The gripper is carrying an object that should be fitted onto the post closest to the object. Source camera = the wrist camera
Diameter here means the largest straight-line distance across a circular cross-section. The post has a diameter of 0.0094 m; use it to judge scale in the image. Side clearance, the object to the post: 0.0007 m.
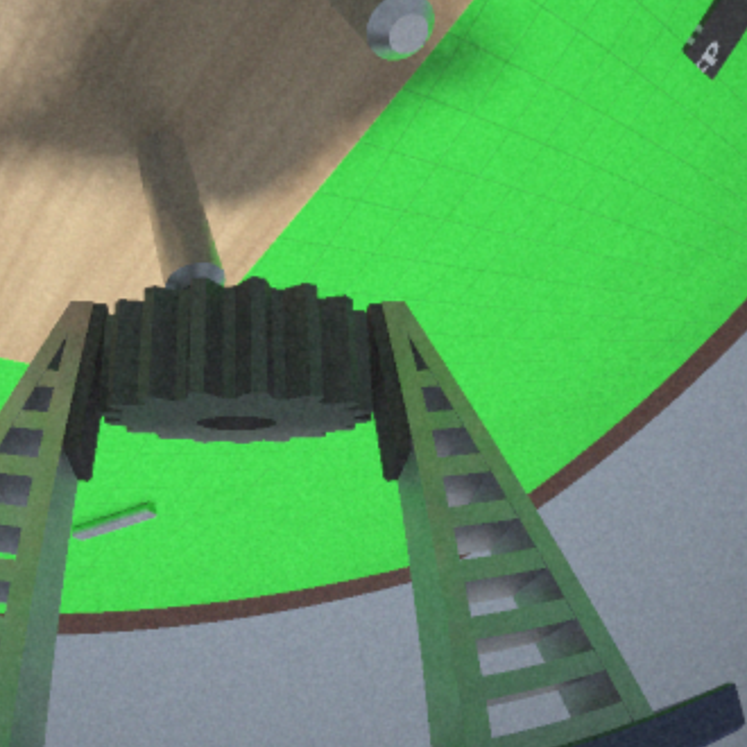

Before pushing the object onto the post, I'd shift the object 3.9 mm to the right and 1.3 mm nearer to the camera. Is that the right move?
Not yet. That move goes the wrong way. Swing the object's back end 16 degrees to the right and 16 degrees nearer to the camera, pivoting on its leading end. Shift the object 3.9 mm to the left and 1.3 mm nearer to the camera. Then push it straight on.

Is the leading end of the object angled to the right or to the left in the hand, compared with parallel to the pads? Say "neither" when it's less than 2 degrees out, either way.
neither

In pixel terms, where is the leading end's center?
(236, 329)

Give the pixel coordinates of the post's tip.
(198, 294)

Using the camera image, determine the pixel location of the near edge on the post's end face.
(194, 282)

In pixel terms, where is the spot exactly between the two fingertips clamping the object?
(237, 322)

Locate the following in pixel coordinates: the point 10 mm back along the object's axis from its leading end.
(236, 397)

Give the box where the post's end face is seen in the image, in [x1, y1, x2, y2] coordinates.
[180, 281, 215, 305]

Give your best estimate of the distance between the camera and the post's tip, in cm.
9.3 cm

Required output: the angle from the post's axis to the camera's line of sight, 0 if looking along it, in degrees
51 degrees

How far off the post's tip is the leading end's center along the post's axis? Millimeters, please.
7.2 mm

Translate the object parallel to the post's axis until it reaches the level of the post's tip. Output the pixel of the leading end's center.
(225, 292)
